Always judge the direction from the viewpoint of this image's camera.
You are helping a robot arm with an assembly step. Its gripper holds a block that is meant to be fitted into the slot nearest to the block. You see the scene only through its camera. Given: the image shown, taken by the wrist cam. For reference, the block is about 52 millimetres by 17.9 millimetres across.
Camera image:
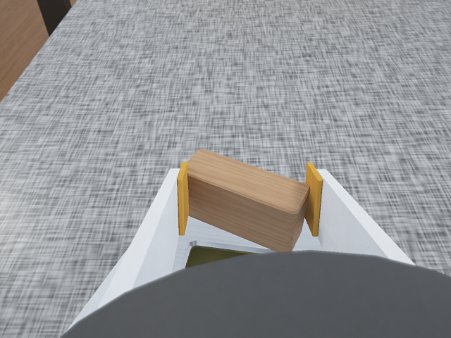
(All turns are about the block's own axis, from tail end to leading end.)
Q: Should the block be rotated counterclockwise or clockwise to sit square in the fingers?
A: Counterclockwise
